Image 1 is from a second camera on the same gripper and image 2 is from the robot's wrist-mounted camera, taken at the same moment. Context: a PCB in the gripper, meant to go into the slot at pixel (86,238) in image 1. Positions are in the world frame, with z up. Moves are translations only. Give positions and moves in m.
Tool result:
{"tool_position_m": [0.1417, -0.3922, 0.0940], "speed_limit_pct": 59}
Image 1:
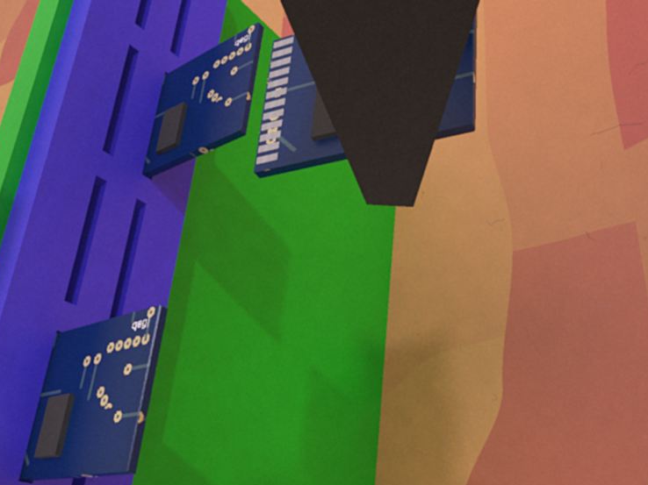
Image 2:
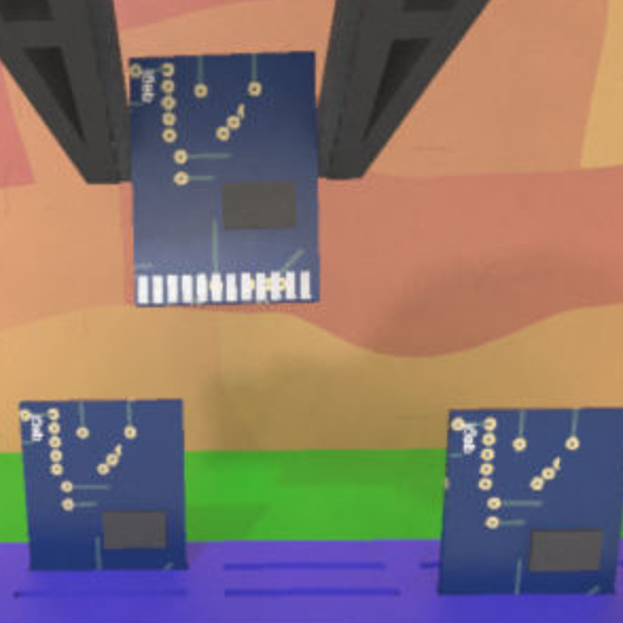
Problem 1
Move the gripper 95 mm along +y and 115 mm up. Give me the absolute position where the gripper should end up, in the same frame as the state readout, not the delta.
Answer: [0.1417, -0.2972, 0.2090]
